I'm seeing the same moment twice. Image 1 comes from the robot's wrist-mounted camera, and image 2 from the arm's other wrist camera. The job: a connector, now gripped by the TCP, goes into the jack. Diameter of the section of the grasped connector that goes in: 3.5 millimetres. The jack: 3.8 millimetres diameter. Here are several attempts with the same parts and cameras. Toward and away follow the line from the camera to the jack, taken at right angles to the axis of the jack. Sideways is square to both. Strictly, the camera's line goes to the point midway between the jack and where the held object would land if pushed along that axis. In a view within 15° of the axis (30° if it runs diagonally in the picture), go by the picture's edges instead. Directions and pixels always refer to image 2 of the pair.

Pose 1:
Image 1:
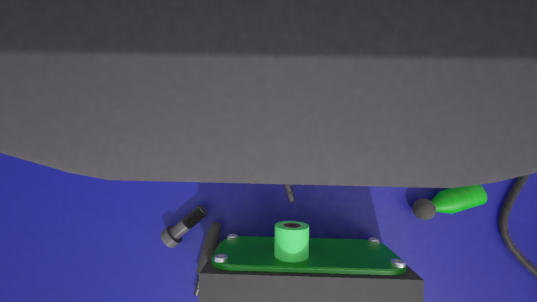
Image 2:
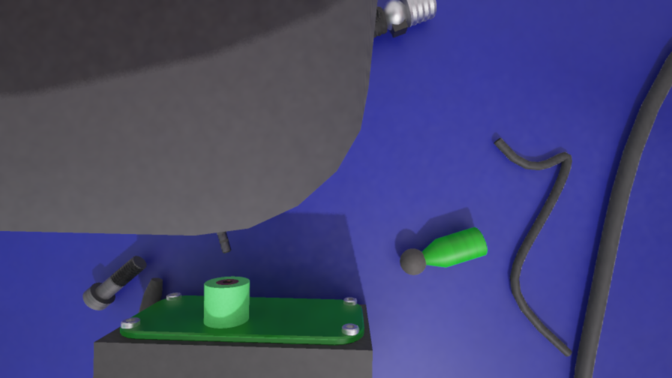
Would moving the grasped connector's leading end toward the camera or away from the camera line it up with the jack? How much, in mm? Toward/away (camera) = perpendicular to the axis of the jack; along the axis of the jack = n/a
Away, 0.9 mm
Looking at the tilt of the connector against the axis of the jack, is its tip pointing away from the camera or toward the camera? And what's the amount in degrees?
Toward, 7.0 degrees
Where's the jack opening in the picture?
(227, 282)
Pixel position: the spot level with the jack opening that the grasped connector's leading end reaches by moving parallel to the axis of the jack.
(226, 282)
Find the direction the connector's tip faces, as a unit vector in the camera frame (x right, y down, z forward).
[0.28, 0.96, -0.02]
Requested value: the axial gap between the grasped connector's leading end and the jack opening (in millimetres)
12.0 mm

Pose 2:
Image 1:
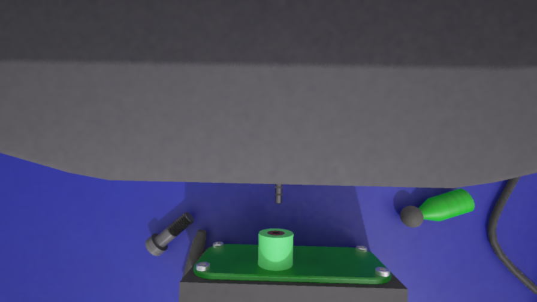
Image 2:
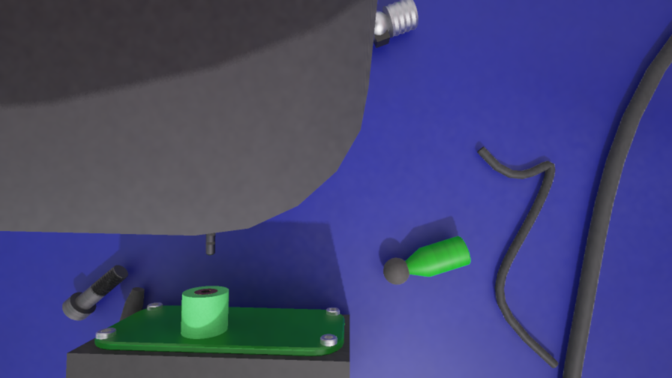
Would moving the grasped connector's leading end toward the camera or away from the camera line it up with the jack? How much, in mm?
Toward, 0.5 mm
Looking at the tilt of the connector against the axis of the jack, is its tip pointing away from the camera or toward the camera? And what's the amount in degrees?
Away, 2.3 degrees
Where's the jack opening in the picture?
(206, 291)
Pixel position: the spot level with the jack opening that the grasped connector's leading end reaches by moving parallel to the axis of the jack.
(209, 290)
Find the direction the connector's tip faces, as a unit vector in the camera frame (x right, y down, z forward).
[-0.02, 1.00, 0.02]
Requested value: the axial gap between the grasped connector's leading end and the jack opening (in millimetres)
14.4 mm

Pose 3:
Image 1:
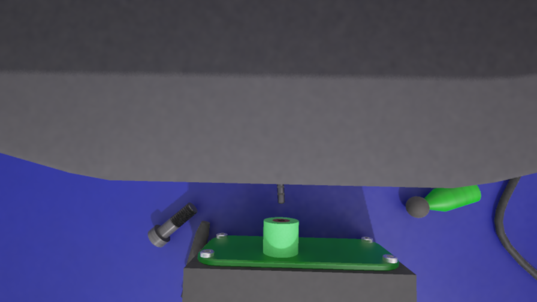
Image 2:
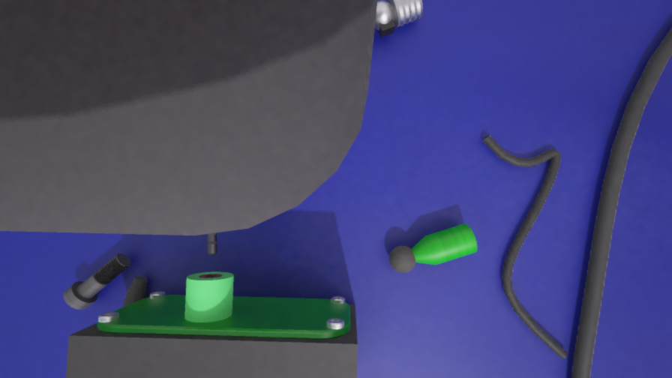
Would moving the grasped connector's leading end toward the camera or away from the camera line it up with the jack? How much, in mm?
Toward, 0.9 mm
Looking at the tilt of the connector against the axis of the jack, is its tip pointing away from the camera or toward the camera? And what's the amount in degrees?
Toward, 1.5 degrees
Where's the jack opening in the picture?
(210, 276)
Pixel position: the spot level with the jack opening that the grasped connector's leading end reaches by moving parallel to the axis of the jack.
(211, 275)
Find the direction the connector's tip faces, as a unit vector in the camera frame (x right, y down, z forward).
[0.05, 1.00, -0.06]
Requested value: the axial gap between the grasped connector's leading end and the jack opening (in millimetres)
8.2 mm

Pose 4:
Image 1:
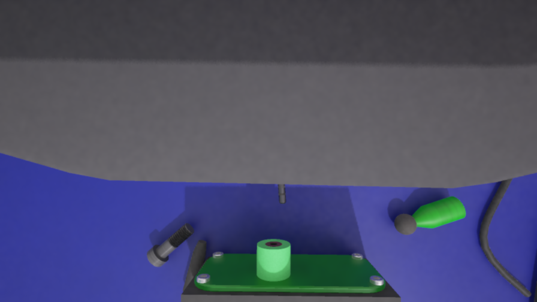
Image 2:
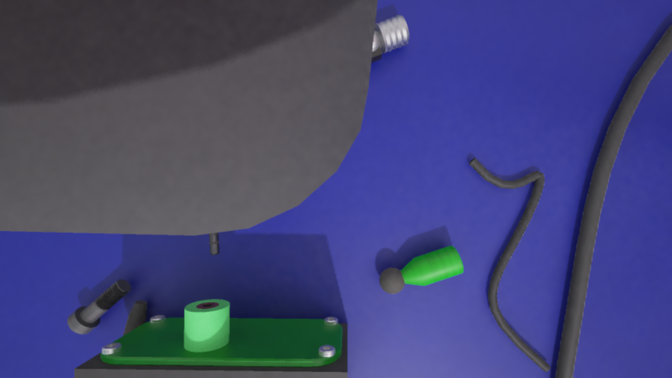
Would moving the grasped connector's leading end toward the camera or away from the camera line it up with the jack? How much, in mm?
Away, 6.0 mm
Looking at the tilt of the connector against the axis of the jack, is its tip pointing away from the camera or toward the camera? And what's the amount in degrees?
Toward, 1.8 degrees
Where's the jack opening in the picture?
(207, 305)
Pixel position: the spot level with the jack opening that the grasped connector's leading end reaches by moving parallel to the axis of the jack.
(214, 309)
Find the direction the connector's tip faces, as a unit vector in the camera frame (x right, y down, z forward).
[0.08, 1.00, -0.03]
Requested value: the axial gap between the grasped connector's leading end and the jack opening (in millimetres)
21.5 mm

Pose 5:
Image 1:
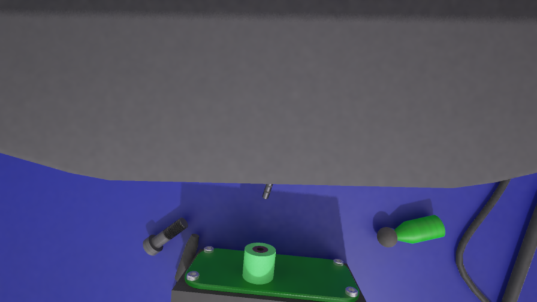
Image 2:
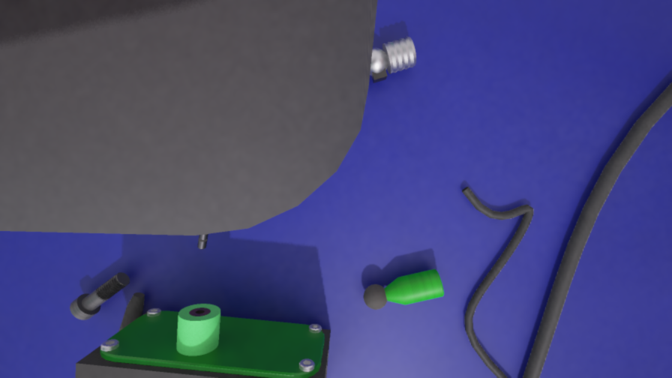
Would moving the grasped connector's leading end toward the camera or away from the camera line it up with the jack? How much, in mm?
Away, 2.4 mm
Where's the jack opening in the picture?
(200, 311)
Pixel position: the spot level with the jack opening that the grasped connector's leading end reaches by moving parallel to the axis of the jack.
(197, 314)
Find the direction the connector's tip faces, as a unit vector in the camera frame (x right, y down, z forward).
[-0.29, 0.88, 0.38]
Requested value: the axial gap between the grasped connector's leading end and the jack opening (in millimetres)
29.4 mm
